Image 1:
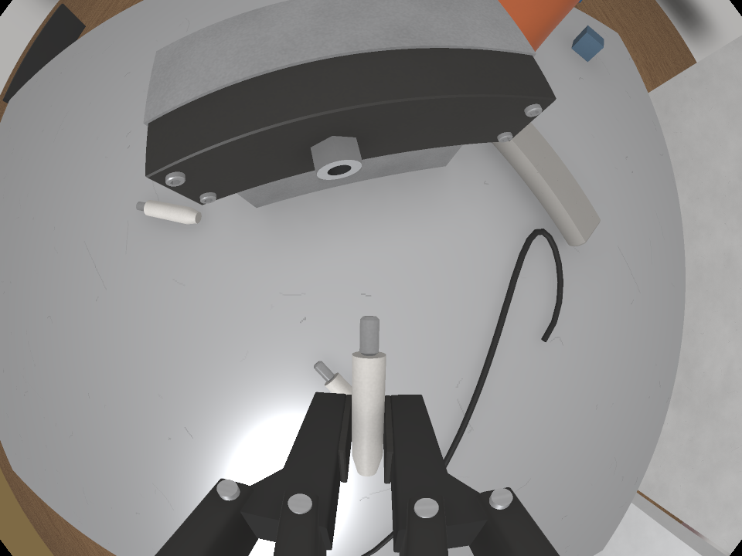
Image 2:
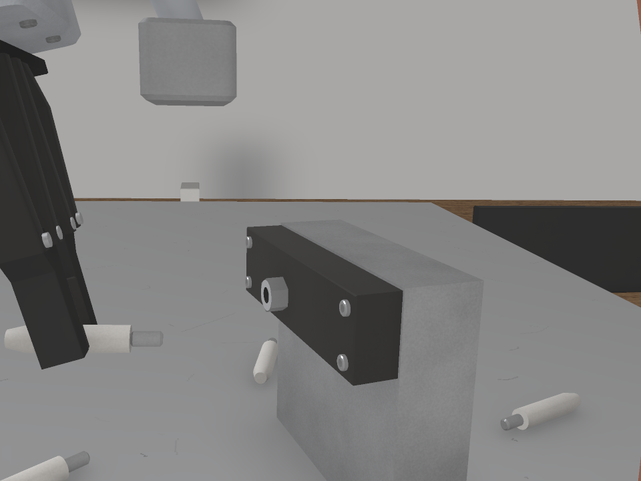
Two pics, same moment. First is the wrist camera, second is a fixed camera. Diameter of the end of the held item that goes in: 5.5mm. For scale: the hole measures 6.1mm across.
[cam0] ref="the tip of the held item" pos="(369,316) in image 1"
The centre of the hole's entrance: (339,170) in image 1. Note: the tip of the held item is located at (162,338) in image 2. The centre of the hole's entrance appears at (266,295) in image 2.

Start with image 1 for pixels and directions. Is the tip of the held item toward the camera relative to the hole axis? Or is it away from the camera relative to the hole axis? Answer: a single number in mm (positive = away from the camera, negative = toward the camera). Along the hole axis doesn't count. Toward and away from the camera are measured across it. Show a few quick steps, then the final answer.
Image 1: tip at (369,316), hole at (339,170)
Image 2: tip at (162,338), hole at (266,295)
Let g be the gap along the axis, d the offset away from image 1's camera, and s the offset to the right in image 1
s ≈ -1.1 mm
In image 1 it looks 40.3 mm out along the axis: 0.92 g + 0.38 d = 40.3
In image 2 it looks 11.8 mm across the axis (down is positive): 0.96 d + 0.29 s = 11.8
Solving: g = 38.6 mm, d = 12.6 mm
Answer: 12.6

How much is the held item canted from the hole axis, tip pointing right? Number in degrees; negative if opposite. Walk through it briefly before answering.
Tip at (369,316)
50 mm back along its center line: (367,466)
If it were straight, that would be at (405,458)
The difference has a component of 38.8 px left
At about 3.07 px/mm, that's 38.8 / 3.07 = 12.6 mm
Its back end leans asin(12.6 / 50) = 15° that way, so its tip points right
Answer: 15

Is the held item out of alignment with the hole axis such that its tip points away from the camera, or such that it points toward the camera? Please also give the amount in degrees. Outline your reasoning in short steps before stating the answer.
If it were straight, the held item would be seen about 98° from end-on
It's seen about 96° from end-on
Its back end leans 98 - 96 = 2° toward the camera, so its tip points away from the camera
Answer: away, 2°
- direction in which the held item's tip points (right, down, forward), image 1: [0.02, -1.00, 0.04]
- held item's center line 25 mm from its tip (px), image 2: (89,338)
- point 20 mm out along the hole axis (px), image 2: (213,300)
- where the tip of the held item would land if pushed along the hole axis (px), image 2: (265,326)
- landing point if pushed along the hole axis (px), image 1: (339,187)

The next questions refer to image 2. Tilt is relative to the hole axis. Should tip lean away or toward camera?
away

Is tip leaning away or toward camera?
toward

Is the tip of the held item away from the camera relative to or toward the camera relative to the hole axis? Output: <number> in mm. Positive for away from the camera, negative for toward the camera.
5.0

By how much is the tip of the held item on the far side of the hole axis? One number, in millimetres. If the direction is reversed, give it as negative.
5.0
